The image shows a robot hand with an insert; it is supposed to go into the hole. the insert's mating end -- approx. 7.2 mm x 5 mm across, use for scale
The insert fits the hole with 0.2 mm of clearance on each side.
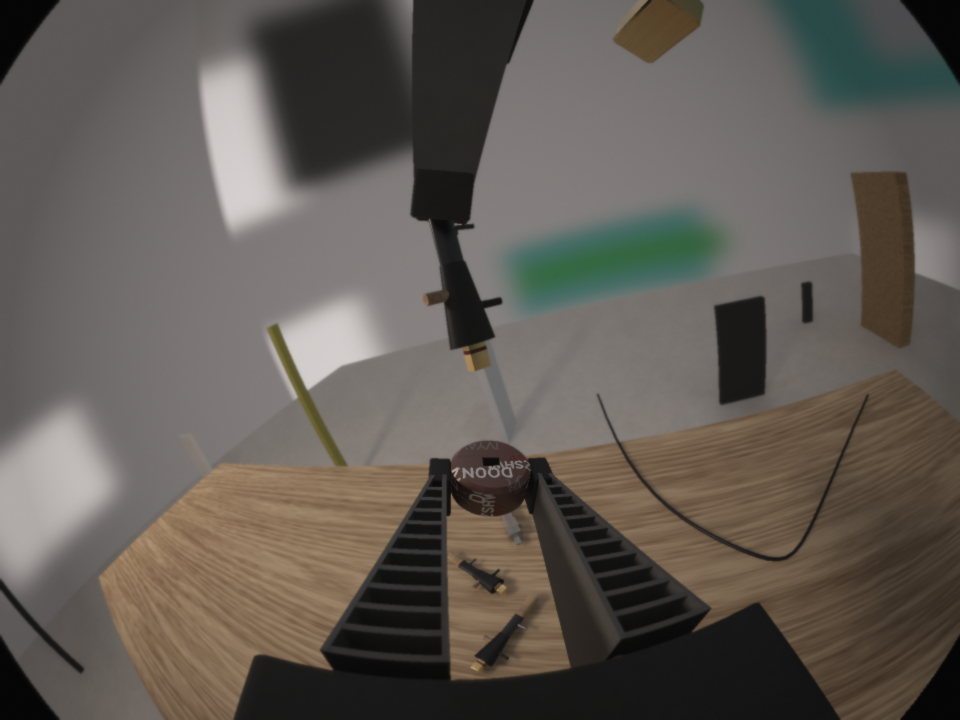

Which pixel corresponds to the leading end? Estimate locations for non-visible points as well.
(479, 368)
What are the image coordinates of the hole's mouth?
(491, 461)
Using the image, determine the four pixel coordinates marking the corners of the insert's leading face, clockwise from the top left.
(468, 371), (484, 365), (491, 365), (475, 371)
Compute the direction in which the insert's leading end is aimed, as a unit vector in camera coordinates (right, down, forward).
[0.25, 0.96, 0.13]
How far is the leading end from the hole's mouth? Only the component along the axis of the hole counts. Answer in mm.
43.0 mm
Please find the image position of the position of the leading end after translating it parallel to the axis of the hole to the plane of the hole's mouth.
(473, 457)
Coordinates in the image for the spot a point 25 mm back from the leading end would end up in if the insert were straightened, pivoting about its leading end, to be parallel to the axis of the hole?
(484, 302)
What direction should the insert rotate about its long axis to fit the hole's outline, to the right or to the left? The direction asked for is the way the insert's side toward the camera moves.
left
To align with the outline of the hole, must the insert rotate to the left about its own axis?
yes
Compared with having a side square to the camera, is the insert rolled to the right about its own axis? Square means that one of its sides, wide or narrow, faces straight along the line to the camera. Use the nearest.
yes
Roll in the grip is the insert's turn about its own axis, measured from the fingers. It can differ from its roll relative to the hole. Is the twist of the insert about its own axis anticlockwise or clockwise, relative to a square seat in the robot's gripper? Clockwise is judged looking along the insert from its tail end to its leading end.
anticlockwise
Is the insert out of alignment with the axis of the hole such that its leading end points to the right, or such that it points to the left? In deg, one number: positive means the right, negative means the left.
19
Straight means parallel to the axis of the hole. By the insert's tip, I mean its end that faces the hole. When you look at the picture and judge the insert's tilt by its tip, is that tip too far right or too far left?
The tip is too far right.
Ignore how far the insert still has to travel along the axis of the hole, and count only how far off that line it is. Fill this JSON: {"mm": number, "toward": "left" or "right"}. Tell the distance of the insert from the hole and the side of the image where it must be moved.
{"mm": 7.8, "toward": "right"}
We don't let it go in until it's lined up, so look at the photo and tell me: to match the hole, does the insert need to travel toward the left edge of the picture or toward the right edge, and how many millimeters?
Toward the right edge, 7.8 mm
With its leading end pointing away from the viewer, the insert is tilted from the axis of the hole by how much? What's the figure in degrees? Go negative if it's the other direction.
-16
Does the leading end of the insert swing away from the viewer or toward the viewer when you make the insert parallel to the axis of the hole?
away
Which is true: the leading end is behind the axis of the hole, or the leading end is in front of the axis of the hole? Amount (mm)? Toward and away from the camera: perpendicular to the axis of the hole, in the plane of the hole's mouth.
behind, 1.5 mm
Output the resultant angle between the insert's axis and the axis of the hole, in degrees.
25 degrees
